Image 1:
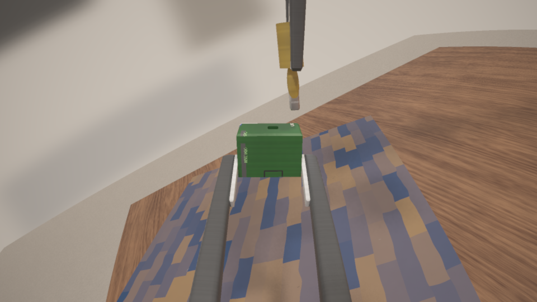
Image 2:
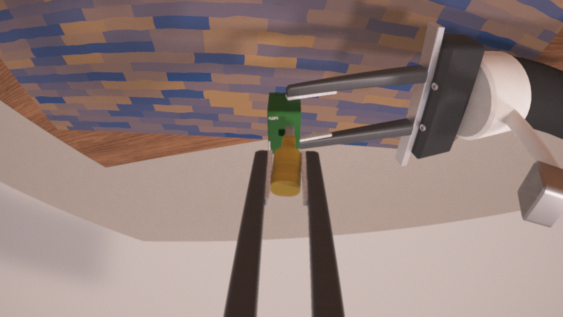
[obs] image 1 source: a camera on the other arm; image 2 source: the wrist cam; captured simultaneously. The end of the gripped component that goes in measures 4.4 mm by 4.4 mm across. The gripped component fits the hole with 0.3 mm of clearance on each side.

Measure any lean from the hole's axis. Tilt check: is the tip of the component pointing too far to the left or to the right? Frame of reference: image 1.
right
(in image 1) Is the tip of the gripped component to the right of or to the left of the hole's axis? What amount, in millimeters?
Right, 10.2 mm
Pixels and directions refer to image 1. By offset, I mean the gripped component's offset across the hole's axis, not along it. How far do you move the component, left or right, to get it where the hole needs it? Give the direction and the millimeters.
10.2 mm left
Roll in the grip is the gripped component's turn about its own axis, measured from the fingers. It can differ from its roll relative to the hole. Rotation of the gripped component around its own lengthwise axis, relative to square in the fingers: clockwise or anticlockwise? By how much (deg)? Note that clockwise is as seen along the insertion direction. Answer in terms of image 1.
Can't tell exactly from this view: probably between 16° clockwise and 14° anticlockwise. I'd look again from closer, or from another side.
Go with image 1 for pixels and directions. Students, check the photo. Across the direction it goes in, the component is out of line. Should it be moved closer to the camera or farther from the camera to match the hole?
Farther
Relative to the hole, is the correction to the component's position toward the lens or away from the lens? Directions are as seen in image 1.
Away from the lens
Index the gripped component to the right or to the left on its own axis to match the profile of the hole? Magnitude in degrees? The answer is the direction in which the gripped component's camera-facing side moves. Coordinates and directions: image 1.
Hard to tell from this view: somewhere between 22° left and 7° right. A closer look or another angle would help.
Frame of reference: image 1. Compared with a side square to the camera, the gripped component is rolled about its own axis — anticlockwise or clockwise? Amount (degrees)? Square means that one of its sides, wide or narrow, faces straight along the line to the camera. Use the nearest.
Hard to tell from this view: somewhere between 27° clockwise and 22° anticlockwise. A closer look or another angle would help.
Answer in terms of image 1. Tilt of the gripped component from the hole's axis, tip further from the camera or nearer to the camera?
Nearer
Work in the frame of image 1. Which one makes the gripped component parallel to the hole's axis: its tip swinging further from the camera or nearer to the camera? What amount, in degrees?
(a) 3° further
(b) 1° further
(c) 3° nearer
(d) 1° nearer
a
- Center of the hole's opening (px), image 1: (273, 127)
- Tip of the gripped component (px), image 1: (294, 109)
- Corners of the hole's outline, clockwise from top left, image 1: (267, 126), (278, 126), (278, 129), (267, 129)
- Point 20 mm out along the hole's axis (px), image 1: (272, 86)
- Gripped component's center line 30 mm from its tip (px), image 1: (289, 43)
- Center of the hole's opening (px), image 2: (282, 132)
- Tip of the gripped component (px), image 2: (289, 128)
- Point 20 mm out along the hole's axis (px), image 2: (282, 156)
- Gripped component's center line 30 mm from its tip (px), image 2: (286, 172)
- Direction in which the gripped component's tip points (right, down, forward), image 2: [0.07, -0.72, 0.69]
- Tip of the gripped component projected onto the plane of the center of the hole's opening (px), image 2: (289, 117)
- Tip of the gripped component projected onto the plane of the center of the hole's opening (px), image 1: (294, 130)
